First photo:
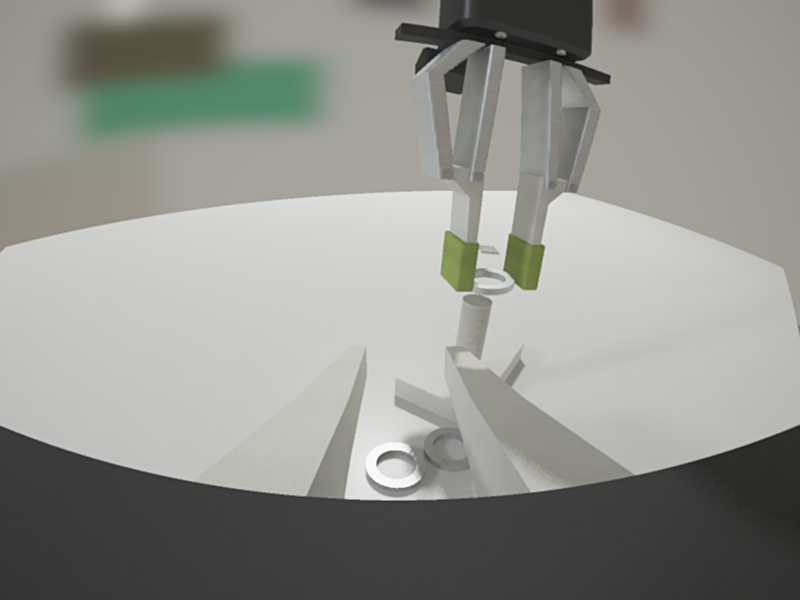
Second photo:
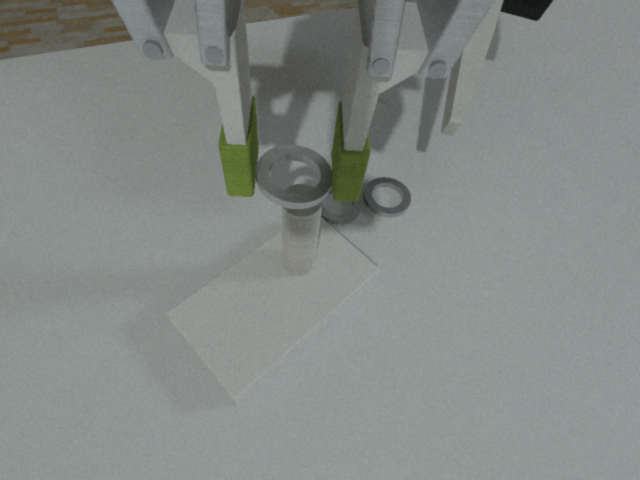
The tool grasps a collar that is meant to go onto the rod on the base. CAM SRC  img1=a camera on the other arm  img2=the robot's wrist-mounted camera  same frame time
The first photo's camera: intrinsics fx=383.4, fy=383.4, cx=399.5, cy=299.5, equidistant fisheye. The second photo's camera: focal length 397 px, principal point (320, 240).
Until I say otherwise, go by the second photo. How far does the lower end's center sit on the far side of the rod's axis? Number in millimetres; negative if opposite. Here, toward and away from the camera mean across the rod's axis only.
2
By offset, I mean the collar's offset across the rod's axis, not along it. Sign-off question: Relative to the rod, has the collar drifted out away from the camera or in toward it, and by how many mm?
Out away from the camera, 2 mm
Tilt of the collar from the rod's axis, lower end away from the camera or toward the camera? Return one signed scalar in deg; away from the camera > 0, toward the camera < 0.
0
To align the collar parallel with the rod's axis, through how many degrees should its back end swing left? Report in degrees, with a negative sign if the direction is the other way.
5
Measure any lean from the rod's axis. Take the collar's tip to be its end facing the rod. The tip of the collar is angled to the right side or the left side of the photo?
It is angled to the left side.
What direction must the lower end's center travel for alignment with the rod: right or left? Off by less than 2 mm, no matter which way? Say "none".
right
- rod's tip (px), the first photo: (477, 300)
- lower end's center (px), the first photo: (487, 284)
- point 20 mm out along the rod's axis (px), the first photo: (482, 267)
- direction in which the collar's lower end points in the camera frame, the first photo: [0.01, 0.90, 0.43]
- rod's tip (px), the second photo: (301, 199)
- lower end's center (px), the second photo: (293, 179)
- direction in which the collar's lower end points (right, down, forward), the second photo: [-0.17, 0.54, 0.83]
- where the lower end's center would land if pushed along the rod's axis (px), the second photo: (293, 196)
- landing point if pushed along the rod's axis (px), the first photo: (484, 301)
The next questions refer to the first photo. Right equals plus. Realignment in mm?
-4 mm
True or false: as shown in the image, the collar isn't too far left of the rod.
True
